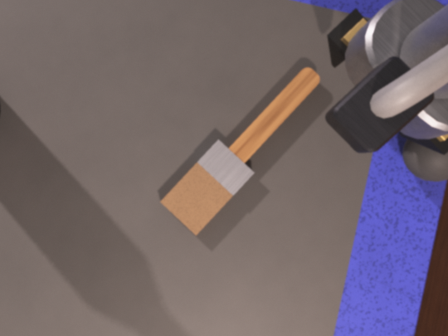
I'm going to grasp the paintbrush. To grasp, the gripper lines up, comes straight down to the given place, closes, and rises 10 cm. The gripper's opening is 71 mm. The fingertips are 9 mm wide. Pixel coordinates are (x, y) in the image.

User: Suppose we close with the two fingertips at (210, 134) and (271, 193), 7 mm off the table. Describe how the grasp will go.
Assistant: It's held firmly, and lifts cleanly.
